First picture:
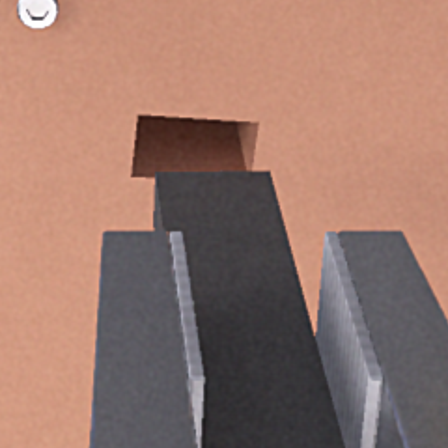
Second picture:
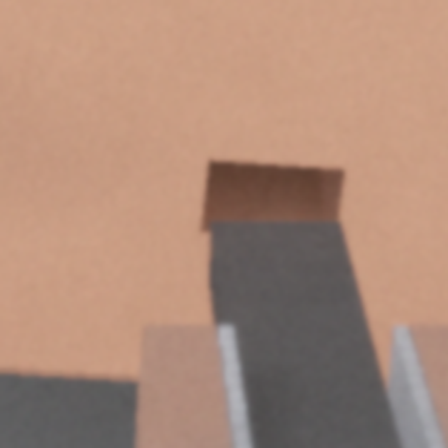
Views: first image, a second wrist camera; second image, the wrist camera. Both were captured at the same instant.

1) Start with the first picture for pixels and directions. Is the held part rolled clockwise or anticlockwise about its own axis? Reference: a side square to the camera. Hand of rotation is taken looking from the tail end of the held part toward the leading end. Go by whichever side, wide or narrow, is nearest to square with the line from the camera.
clockwise
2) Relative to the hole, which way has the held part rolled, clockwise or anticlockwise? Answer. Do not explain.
anticlockwise
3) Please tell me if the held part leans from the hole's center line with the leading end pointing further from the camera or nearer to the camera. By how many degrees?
0°
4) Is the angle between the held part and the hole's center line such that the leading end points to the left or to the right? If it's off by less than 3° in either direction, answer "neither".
neither
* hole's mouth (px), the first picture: (194, 149)
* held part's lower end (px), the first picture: (211, 197)
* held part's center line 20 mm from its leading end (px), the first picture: (233, 307)
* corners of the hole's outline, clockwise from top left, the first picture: (137, 114), (259, 122), (250, 184), (130, 176)
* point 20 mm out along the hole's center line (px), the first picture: (211, 247)
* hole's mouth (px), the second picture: (272, 200)
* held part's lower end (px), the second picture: (274, 252)
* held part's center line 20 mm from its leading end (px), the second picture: (296, 368)
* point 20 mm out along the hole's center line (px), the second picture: (295, 304)
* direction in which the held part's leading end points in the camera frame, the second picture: [0.01, -0.48, 0.88]
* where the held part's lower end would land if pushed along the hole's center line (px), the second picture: (263, 200)
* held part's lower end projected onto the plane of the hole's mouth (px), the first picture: (202, 149)
